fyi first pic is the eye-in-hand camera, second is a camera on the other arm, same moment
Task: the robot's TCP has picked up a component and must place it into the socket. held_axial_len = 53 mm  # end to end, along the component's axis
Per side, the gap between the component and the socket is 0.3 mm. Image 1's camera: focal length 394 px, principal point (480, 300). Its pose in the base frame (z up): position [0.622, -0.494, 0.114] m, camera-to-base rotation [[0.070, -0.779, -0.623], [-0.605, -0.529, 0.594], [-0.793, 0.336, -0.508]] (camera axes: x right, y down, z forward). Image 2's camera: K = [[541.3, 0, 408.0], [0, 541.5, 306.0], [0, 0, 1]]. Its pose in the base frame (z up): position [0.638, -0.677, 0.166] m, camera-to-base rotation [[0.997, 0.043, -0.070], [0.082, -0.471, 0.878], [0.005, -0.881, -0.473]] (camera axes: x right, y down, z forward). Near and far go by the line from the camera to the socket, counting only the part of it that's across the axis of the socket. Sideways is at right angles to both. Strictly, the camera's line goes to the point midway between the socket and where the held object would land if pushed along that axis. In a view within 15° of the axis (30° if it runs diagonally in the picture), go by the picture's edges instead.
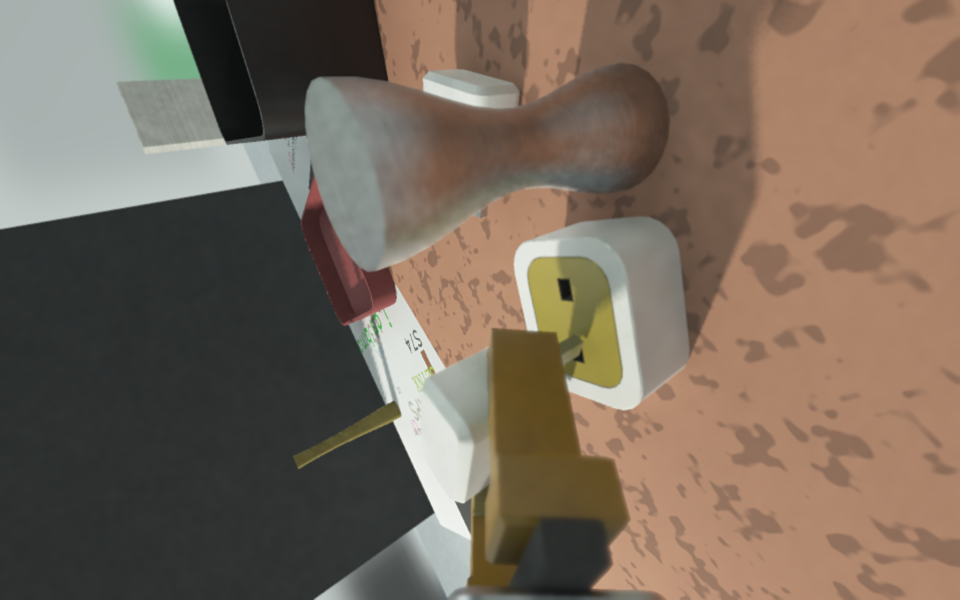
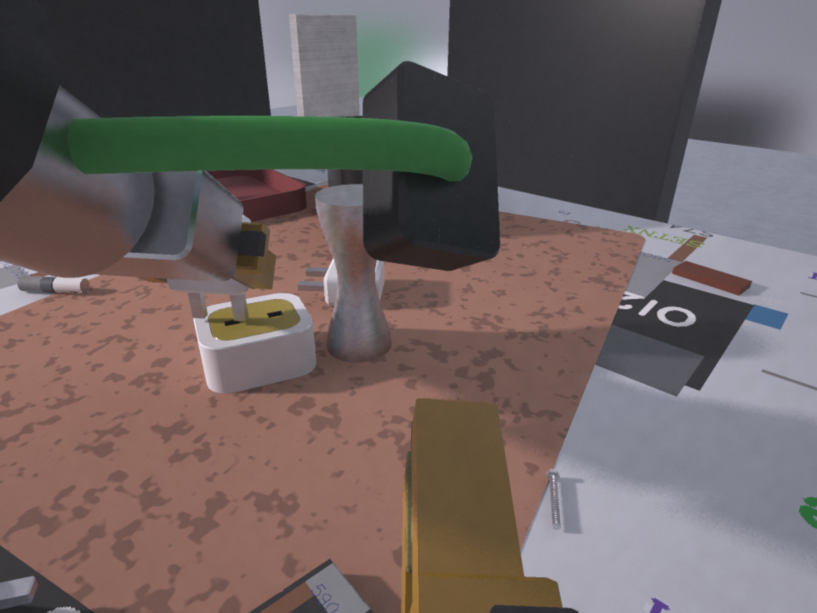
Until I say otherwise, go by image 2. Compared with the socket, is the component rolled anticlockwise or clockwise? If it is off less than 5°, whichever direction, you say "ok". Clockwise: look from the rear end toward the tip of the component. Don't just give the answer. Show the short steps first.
Across its tip, its midline runs from (194, 316) to (247, 320)
Matched to the socket, that would run from (191, 324) to (249, 313)
So it's rolled about 31° clockwise
=> Clockwise
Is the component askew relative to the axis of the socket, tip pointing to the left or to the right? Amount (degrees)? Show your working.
Tip at (221, 318)
10 mm back along its center line: (217, 301)
If it were straight, that would be at (217, 301)
The difference has a component of 0.0 px to the left
At about 2.1 px/mm, that's 0.0 / 2.1 = 0.0 mm
Its rear end leans asin(0.0 / 10) = 0° that way
=> 0°
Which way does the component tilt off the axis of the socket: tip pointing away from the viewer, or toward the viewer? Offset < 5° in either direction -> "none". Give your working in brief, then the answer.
If it were straight, the component would be seen about 62° from end-on
It's seen about 62° from end-on
Its rear end leans 62 - 62 = 0°
=> none
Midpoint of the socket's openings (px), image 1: (571, 321)
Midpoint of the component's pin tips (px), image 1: (569, 366)
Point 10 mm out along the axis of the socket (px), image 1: (549, 332)
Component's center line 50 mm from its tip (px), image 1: (447, 442)
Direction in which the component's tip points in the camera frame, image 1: [0.79, -0.34, 0.51]
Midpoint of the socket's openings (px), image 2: (254, 318)
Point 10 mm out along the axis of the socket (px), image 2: (251, 301)
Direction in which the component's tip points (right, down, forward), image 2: [0.00, 0.88, 0.47]
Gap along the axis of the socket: 2.3 mm
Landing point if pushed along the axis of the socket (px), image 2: (221, 322)
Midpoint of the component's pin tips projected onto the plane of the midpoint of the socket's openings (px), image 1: (574, 363)
